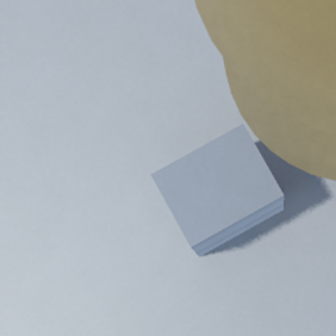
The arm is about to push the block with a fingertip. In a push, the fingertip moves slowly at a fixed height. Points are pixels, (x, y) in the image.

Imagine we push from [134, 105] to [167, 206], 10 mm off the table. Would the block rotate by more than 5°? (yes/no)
yes

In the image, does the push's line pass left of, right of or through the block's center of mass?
Left of it

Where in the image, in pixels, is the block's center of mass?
[220, 193]

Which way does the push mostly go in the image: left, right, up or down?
down
